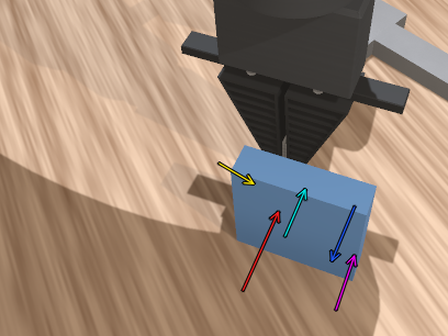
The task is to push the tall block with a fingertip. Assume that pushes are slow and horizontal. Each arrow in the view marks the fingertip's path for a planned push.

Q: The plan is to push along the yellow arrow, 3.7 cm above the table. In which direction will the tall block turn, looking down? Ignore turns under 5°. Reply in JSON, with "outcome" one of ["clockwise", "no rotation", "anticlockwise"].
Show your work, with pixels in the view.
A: The push goes from (219, 163) to (253, 183).
In the view, it goes mostly right.
The center of mass is at (300, 215).
The push's line passes through the center of mass.
Pushing right, through the center of mass, slides it with almost no turn.
Answer: {"outcome": "no rotation"}
